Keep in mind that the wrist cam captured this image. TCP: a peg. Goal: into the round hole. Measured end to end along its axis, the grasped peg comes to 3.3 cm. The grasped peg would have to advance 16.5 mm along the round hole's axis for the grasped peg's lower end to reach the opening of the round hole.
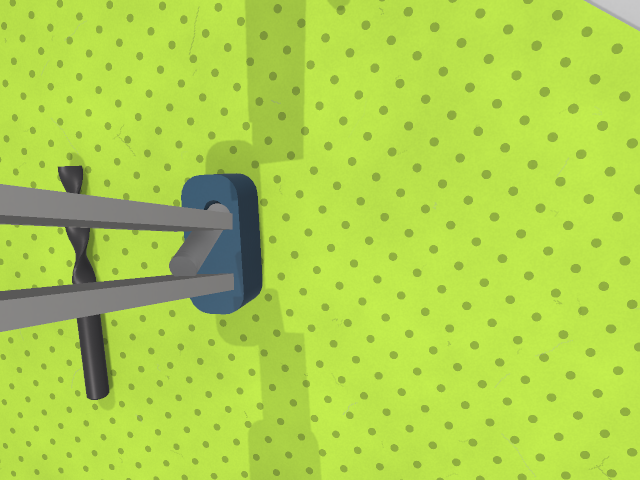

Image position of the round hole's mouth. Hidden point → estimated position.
(213, 211)
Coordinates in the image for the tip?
(218, 214)
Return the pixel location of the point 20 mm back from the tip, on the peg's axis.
(198, 244)
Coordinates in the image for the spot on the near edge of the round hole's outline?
(223, 209)
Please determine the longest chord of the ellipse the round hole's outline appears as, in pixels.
22
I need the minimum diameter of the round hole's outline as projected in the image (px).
20
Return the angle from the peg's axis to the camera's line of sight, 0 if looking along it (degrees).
32
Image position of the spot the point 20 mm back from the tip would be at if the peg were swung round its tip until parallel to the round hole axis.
(187, 221)
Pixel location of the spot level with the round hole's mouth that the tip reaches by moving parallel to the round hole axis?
(239, 209)
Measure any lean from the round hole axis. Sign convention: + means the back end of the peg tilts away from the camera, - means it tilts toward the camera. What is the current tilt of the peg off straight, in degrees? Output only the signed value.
-3
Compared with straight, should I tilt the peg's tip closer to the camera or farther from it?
Closer to the camera.
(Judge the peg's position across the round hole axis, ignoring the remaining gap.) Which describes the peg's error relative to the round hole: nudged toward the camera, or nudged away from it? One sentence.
It's nudged toward the camera.
